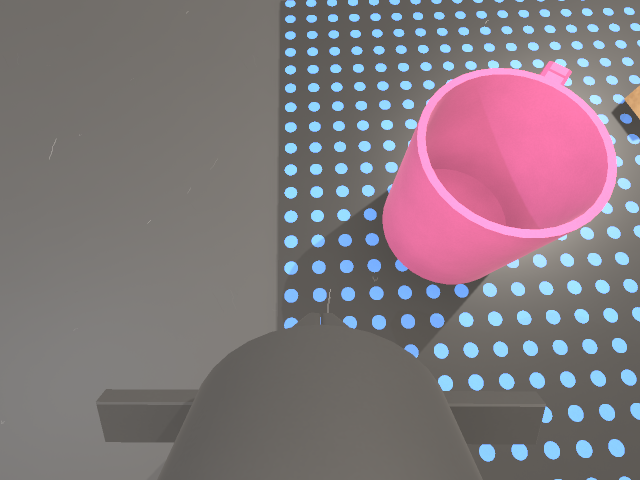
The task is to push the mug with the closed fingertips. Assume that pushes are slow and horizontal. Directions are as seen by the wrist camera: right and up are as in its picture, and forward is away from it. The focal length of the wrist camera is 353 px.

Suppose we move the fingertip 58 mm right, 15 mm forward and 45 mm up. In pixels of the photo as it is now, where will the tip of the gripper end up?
(441, 221)

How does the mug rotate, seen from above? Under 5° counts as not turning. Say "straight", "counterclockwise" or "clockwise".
straight
